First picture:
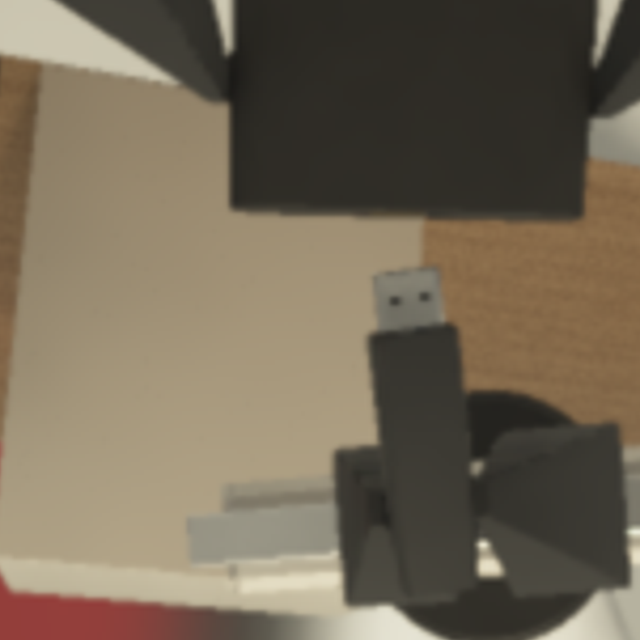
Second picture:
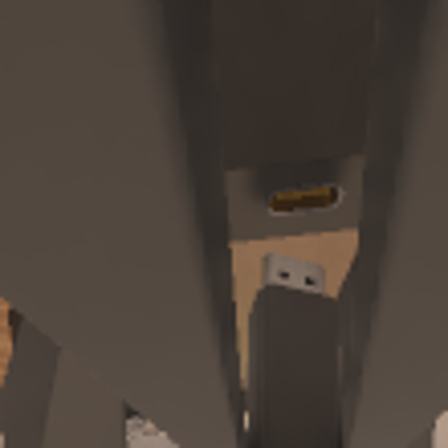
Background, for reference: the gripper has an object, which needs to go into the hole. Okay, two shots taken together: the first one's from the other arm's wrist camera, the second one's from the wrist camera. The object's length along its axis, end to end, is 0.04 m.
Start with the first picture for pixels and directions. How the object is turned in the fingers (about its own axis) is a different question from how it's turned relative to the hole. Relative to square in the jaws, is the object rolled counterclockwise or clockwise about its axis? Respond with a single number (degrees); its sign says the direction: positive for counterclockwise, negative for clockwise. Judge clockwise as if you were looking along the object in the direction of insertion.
-18
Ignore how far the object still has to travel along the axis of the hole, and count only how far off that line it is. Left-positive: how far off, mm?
-1.9 mm
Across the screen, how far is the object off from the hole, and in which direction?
1.9 mm to the right
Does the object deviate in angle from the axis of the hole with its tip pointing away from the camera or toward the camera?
toward
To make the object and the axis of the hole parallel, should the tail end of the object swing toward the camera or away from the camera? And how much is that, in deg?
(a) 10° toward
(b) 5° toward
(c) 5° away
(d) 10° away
b
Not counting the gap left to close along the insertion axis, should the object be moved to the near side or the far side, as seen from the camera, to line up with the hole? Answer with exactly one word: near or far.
far
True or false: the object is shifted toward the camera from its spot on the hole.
True
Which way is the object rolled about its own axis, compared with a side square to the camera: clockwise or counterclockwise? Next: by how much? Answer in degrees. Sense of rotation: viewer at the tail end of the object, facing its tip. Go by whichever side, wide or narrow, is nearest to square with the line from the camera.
Hard to tell from this view: probably between 19° clockwise and 10° counterclockwise. A closer look or another angle would help.
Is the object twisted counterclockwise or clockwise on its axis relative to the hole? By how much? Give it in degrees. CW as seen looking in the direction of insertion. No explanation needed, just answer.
clockwise, 15°
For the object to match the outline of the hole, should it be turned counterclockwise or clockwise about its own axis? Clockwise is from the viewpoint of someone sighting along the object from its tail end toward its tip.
counterclockwise
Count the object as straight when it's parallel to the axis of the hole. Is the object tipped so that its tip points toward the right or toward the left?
Its tip points toward the left.
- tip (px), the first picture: (405, 270)
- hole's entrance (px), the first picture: (391, 214)
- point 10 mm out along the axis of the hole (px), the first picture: (388, 298)
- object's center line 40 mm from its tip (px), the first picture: (439, 584)
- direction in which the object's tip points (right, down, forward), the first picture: [-0.12, -0.95, -0.29]
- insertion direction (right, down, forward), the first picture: [0.03, -0.98, -0.21]
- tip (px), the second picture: (294, 265)
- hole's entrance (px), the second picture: (304, 199)
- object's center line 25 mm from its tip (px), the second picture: (293, 432)
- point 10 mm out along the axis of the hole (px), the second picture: (315, 269)
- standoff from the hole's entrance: 6.6 mm
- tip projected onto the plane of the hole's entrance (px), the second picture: (286, 219)
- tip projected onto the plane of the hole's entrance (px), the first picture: (407, 212)
